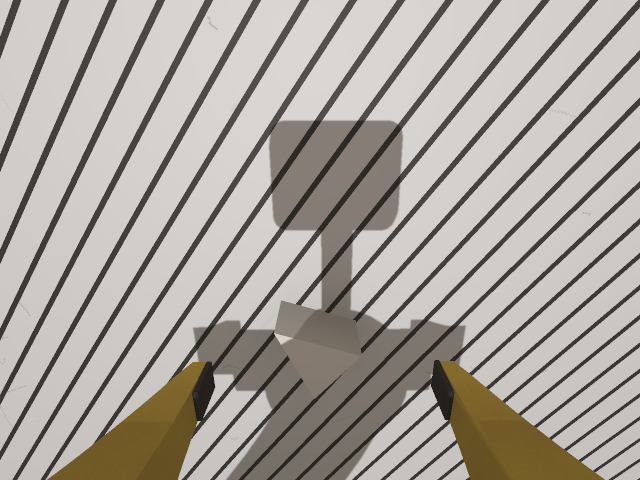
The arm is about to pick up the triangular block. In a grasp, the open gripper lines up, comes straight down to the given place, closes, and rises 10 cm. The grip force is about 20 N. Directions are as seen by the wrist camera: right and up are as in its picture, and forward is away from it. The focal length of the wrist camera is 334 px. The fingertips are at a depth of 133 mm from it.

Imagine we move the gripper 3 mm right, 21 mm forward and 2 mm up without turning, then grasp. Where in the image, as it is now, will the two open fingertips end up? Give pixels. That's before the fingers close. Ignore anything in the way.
[235, 350] and [423, 349]

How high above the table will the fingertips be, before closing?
21 mm

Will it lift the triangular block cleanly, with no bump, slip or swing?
Yes

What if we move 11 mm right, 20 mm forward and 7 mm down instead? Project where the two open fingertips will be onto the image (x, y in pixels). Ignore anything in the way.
[251, 372] and [441, 371]

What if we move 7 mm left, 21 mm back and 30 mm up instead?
[172, 310] and [431, 308]

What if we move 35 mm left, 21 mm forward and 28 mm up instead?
[151, 296] and [340, 295]

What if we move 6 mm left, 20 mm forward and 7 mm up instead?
[213, 341] and [403, 339]
